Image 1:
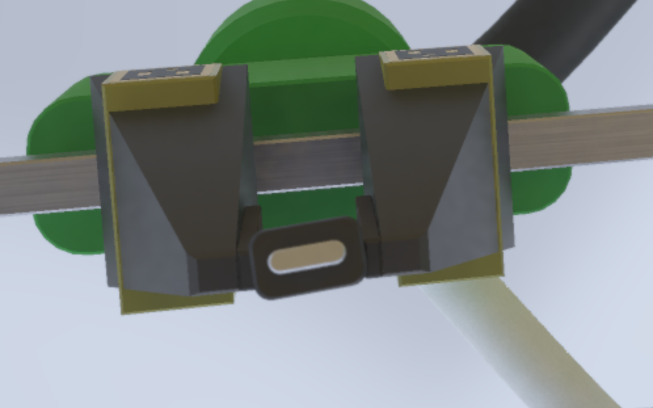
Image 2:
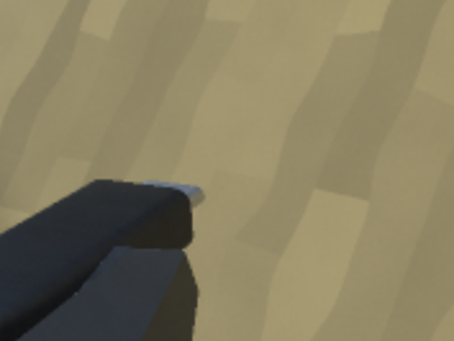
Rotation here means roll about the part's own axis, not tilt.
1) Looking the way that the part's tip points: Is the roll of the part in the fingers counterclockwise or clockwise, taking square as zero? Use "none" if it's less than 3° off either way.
clockwise

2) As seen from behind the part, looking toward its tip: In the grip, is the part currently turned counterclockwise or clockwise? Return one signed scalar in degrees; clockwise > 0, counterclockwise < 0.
+5

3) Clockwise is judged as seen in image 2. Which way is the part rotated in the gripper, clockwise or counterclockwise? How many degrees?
5° clockwise
